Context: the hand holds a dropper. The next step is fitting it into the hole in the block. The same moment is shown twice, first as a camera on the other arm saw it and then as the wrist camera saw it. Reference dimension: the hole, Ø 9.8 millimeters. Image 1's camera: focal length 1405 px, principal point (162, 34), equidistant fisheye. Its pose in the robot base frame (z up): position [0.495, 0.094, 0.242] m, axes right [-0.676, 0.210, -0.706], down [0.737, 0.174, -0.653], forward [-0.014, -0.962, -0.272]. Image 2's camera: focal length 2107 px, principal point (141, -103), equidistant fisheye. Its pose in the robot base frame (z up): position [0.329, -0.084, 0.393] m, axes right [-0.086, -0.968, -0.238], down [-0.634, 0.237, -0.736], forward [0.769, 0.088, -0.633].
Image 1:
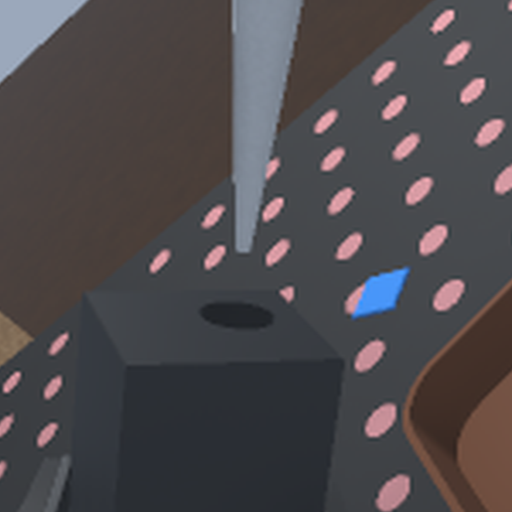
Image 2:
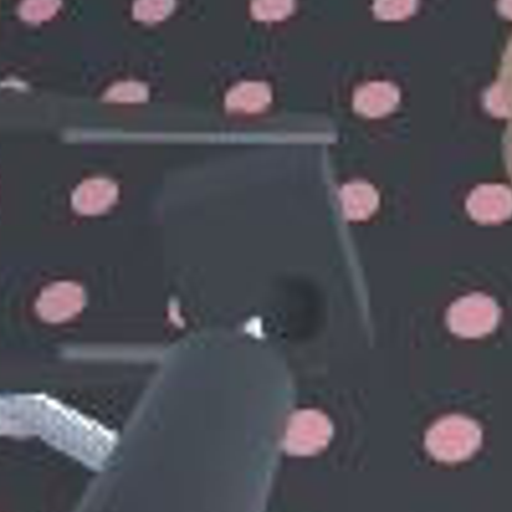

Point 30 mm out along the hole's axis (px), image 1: (261, 82)
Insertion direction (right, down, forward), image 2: [0.08, -0.03, 1.00]
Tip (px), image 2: (255, 323)
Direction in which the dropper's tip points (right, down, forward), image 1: [-0.08, 0.97, 0.22]
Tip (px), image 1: (242, 249)
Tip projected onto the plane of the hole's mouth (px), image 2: (257, 306)
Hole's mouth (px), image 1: (237, 315)
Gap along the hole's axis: 10.3 mm
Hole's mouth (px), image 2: (292, 310)
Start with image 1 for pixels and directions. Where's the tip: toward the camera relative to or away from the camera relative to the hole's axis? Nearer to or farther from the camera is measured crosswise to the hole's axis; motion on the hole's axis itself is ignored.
Toward
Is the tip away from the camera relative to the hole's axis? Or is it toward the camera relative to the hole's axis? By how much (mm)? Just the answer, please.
Toward, 4.9 mm
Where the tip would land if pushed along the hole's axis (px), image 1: (234, 328)
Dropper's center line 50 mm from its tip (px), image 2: (211, 424)
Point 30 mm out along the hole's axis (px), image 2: (289, 364)
